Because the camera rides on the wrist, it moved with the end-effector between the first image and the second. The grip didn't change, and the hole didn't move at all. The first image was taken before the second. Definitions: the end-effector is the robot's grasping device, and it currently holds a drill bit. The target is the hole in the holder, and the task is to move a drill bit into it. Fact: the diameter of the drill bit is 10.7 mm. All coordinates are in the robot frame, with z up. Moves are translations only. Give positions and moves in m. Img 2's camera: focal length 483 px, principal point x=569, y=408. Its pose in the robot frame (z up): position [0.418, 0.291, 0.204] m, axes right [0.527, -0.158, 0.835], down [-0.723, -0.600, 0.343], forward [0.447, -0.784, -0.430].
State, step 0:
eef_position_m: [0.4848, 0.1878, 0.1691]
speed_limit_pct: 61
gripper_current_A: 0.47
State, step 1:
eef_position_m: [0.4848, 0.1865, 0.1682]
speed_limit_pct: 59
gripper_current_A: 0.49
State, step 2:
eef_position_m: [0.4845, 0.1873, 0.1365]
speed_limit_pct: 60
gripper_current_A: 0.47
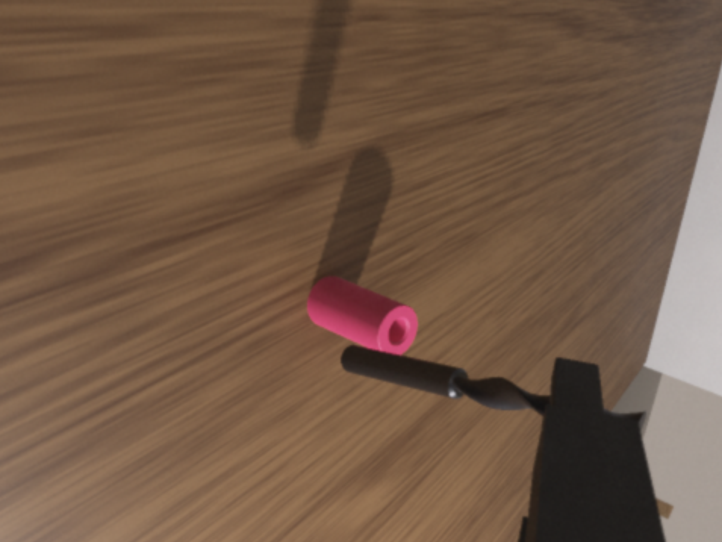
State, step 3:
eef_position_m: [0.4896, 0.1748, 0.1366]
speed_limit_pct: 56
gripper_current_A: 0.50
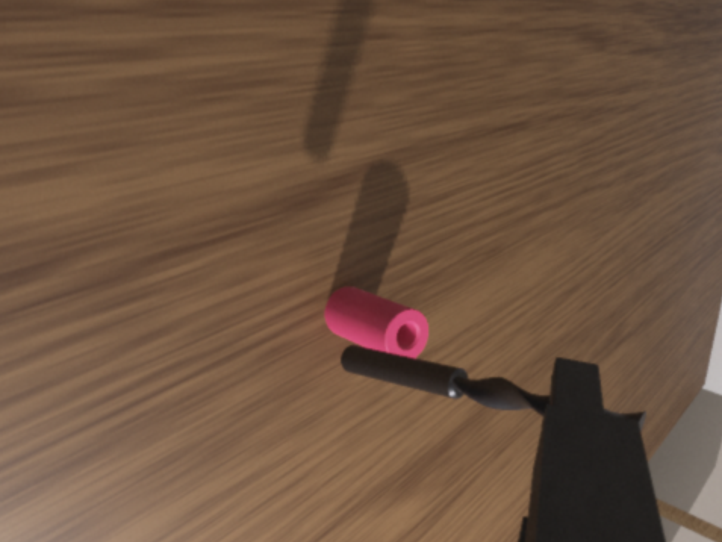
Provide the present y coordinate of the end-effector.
0.1748 m
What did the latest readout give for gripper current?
0.50 A
